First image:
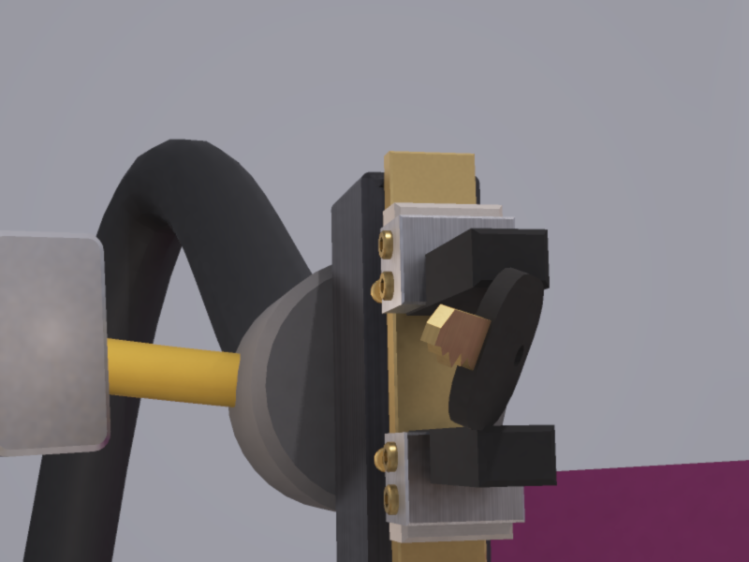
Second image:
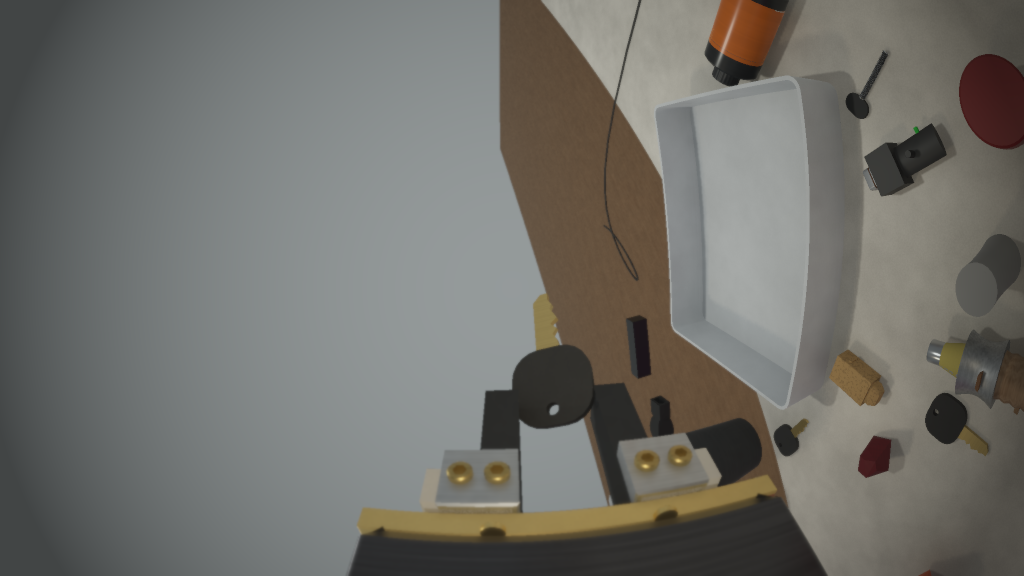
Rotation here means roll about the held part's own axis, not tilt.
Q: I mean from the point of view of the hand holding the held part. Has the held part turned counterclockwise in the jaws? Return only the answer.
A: Yes
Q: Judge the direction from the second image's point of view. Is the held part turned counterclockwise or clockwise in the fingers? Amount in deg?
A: Counterclockwise, 22.4 degrees
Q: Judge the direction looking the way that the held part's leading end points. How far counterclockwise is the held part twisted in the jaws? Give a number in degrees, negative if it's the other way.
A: +22.4
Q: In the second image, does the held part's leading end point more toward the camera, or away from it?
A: Away
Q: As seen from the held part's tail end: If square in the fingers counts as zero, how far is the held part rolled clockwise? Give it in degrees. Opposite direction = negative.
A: -22.4
